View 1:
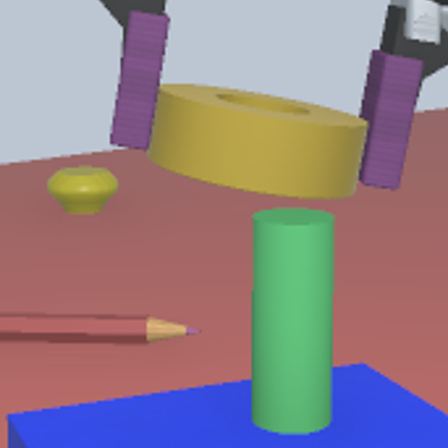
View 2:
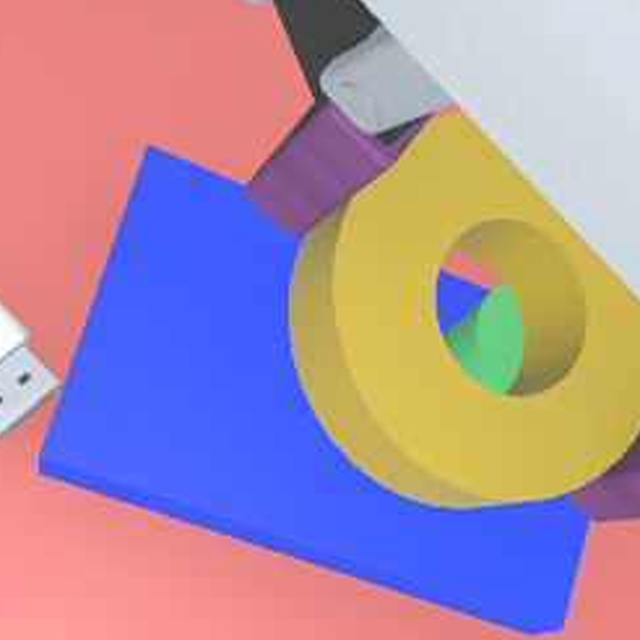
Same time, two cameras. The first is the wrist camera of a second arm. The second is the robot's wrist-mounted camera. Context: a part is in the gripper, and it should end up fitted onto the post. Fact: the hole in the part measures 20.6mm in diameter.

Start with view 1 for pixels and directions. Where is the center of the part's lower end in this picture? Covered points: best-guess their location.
(250,173)
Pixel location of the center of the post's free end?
(293,216)
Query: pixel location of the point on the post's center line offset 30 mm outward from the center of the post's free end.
(295,84)
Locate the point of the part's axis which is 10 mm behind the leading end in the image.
(258,127)
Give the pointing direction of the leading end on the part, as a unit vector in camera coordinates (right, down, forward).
[-0.17, 0.97, 0.16]
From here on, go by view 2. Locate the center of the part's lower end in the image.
(455,332)
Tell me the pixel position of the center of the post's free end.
(537,338)
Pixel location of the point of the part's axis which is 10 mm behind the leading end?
(493,316)
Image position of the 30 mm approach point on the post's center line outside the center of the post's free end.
(637,262)
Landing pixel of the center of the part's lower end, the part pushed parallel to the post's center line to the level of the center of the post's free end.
(425,360)
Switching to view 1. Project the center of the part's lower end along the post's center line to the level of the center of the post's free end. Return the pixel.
(250,230)
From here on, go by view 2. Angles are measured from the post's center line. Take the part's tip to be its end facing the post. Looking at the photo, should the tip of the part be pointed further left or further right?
It should be pointed further right.
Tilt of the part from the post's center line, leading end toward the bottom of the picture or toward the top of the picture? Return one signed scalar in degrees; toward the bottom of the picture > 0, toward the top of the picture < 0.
-6
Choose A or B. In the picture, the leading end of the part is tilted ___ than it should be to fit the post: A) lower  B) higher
B
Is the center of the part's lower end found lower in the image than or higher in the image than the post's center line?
Lower
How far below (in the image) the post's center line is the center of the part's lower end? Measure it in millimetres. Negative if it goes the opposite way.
+5.1
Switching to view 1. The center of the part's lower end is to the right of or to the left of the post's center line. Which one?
Left
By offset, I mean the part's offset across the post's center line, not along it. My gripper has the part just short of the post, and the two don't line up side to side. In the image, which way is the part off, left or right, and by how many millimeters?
Left, 9.5 mm
